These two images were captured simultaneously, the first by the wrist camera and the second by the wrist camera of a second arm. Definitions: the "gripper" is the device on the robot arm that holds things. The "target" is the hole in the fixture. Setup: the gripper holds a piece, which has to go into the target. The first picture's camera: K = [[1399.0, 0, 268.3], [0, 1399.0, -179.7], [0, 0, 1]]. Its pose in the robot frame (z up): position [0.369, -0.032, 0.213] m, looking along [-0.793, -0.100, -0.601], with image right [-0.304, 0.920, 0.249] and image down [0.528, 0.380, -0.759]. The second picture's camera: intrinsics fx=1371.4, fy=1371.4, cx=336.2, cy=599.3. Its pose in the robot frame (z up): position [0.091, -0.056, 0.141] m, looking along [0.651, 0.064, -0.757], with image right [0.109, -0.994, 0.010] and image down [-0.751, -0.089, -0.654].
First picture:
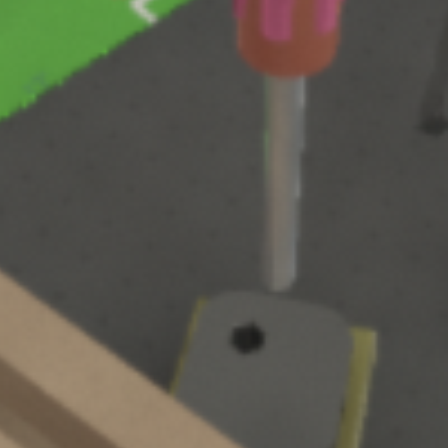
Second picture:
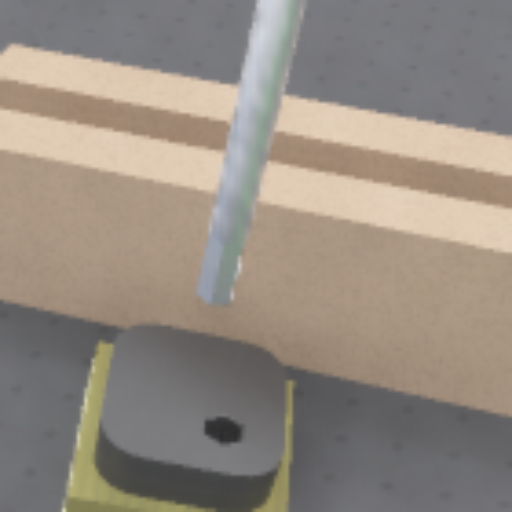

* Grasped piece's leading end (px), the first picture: x=278, y=279
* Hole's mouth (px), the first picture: x=247, y=338
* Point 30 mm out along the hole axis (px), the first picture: x=248, y=218
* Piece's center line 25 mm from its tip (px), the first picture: x=282, y=167
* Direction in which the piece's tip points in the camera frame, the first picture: [-0.02, 0.82, 0.57]
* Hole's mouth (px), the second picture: x=223, y=429
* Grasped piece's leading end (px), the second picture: x=214, y=295
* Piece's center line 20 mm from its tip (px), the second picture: x=244, y=164
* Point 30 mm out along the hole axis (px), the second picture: x=269, y=256
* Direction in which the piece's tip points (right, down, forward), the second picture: [-0.25, 0.62, 0.75]
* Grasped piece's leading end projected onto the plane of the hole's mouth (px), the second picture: x=188, y=409
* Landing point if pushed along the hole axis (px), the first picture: x=275, y=358
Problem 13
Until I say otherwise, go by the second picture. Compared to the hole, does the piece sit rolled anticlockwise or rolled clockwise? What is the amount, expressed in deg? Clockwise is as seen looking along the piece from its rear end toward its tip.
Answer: Unclear from this view: probably between 24° clockwise and 11° anticlockwise. I'd look again from closer, or from another side.
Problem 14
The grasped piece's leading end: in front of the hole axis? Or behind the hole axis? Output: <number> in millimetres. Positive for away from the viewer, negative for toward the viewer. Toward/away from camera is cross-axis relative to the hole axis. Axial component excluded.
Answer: 2.1
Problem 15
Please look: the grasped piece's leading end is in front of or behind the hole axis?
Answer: Behind
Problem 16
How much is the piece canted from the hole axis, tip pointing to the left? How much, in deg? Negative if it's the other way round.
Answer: 0
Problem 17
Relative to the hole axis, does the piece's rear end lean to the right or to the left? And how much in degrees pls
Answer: 0°
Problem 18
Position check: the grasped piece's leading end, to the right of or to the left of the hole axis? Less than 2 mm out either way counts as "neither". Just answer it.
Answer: Left
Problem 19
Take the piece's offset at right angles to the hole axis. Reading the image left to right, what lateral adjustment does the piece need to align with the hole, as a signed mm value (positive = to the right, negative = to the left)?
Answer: +5.6 mm
